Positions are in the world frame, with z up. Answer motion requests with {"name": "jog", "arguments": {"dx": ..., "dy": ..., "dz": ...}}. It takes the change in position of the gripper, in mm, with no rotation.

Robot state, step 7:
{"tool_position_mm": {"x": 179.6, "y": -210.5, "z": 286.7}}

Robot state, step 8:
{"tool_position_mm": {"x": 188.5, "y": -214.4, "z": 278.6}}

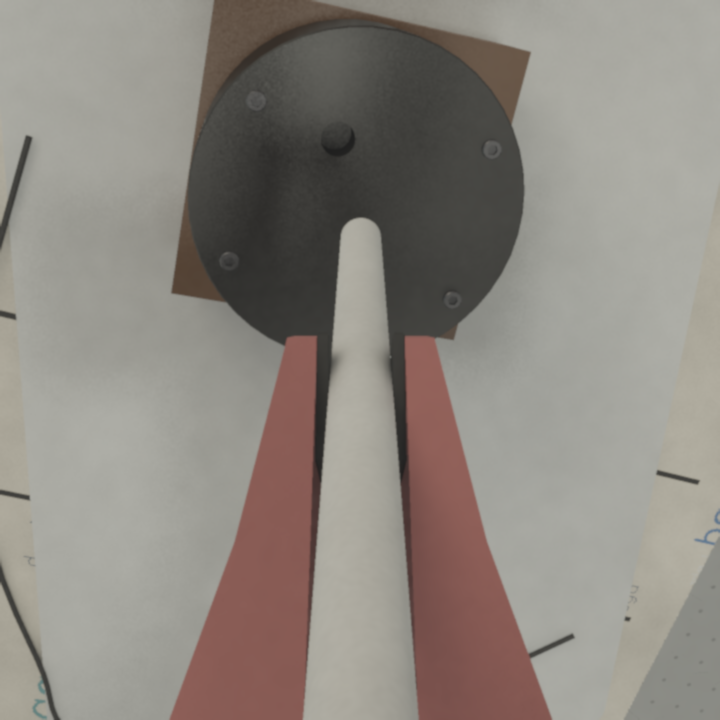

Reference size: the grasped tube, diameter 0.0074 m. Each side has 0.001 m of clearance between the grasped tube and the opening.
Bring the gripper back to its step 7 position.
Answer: {"name": "jog", "arguments": {"dx": -8.9, "dy": 3.9, "dz": 8.1}}

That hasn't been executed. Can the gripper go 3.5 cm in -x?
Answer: {"name": "jog", "arguments": {"dx": -35.0, "dy": 0.0, "dz": 0.0}}
